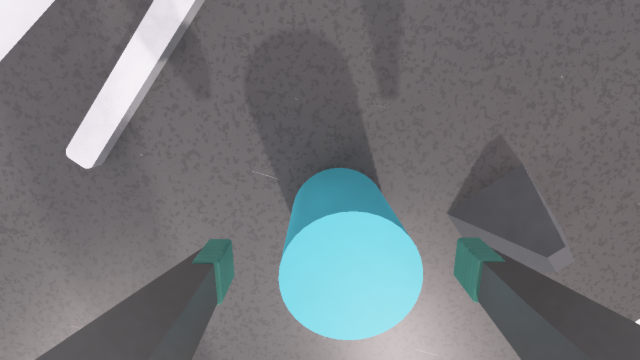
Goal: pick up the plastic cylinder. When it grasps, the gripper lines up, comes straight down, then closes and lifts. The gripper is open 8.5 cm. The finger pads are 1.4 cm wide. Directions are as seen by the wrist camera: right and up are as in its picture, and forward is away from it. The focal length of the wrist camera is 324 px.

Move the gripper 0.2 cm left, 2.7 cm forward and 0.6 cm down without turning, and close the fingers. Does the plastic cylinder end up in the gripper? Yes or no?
Yes

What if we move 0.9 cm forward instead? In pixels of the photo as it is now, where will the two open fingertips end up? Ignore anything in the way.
(239, 252) and (445, 251)

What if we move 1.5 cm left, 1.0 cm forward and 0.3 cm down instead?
(203, 260) and (408, 258)

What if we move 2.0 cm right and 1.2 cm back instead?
(281, 267) and (525, 265)
